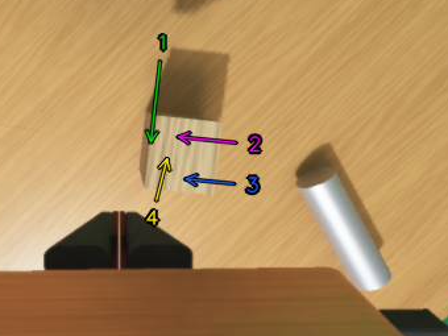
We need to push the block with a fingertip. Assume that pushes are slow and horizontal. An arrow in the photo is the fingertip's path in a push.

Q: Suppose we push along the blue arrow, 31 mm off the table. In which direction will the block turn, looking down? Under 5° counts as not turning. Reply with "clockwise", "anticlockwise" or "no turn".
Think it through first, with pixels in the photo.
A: The push goes from [234, 183] to [186, 179].
In the photo, it goes mostly left.
The center of mass is at [175, 148].
The push's line passes below the center of mass.
Pushing left, below the center of mass, turns it clockwise.
Answer: clockwise
